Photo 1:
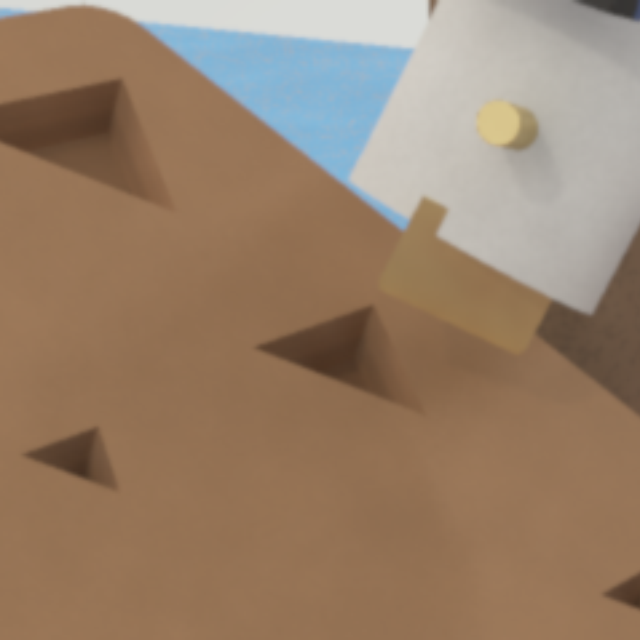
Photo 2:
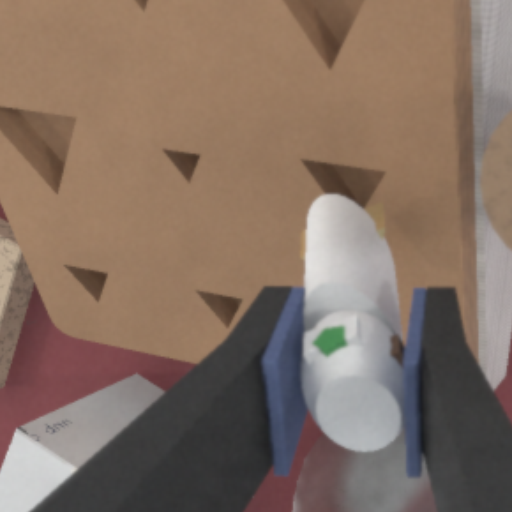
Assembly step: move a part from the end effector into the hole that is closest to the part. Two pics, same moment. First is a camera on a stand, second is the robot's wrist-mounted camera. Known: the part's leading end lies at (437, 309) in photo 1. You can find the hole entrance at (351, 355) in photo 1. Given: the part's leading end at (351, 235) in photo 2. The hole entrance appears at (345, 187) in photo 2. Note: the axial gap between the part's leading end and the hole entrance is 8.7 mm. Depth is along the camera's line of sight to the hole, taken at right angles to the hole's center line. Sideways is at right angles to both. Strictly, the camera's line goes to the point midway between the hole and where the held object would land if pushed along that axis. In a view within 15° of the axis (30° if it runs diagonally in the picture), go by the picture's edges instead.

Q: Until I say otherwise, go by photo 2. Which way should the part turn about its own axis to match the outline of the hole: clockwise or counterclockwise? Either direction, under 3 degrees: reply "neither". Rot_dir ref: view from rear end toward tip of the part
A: clockwise
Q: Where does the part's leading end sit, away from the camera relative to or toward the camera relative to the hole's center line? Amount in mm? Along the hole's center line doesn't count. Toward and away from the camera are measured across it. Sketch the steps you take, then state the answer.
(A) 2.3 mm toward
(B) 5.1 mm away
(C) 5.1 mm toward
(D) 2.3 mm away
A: Photo 2: tip at (351, 235), hole at (345, 187)
Photo 1: tip at (437, 309), hole at (351, 355)
Let g be the gap along the axis, d the offset away from photo 2's camera, and s the offset to the right in photo 2
s ≈ 6.5 mm
In photo 2 it looks 7.4 mm out along the axis: 0.67 g + 0.74 d - 0.02 s = 7.4
In photo 1 it looks 7.7 mm out along the axis: 0.83 g - 0.5 d + 0.24 s = 7.7
Solving: g = 8.8 mm, d = 2.3 mm
Answer: D
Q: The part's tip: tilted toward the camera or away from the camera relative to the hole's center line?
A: away
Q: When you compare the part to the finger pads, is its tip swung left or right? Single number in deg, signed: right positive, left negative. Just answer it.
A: -8
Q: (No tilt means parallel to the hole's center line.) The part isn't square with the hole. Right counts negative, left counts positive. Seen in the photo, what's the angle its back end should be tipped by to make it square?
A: 17°
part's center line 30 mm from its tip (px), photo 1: (571, 53)
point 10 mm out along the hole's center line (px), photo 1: (378, 280)
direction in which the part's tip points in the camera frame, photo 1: [-0.48, 0.85, 0.20]
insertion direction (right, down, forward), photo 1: [-0.38, 0.71, 0.59]
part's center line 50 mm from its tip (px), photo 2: (358, 396)
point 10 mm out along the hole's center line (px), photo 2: (326, 214)
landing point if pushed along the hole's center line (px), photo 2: (366, 211)
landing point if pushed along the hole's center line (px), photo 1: (413, 373)
